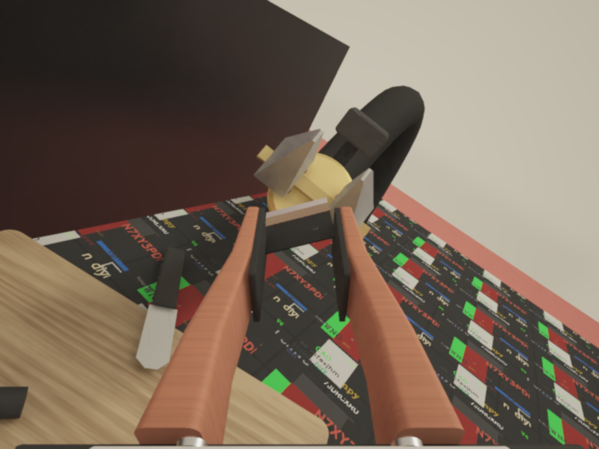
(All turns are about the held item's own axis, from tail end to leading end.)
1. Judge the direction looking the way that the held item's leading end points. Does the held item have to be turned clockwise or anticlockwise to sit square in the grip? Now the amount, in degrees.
14.6 degrees clockwise
